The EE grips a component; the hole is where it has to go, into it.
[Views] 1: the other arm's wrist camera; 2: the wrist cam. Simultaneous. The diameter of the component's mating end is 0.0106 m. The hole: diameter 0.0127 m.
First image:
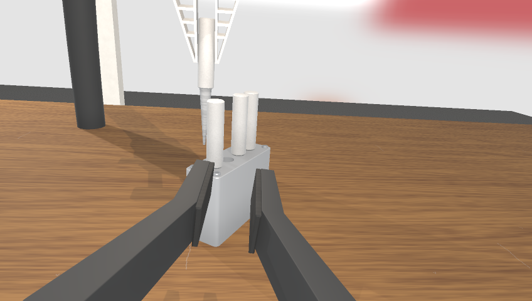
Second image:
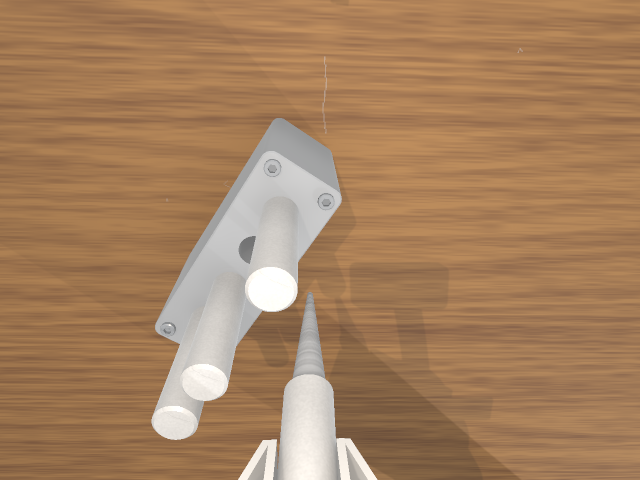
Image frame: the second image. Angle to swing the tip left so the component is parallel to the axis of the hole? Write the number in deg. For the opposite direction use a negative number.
1
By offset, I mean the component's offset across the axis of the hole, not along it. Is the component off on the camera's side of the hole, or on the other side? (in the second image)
the other side
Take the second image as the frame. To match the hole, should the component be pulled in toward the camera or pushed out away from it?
Pulled in
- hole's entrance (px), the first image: (227, 159)
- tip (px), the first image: (204, 144)
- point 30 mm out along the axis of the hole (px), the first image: (228, 127)
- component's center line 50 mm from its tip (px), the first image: (205, 91)
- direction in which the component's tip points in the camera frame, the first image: [-0.09, 0.94, 0.34]
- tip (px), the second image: (310, 294)
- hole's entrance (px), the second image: (254, 250)
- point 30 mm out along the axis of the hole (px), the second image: (246, 290)
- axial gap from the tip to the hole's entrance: 8.6 mm
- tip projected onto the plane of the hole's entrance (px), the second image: (309, 283)
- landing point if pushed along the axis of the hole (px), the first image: (204, 153)
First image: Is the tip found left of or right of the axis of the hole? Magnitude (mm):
left, 21.3 mm
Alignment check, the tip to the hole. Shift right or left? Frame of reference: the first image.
right
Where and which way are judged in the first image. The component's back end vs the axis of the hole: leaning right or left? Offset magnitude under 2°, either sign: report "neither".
neither
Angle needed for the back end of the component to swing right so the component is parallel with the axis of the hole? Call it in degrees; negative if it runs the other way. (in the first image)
-1
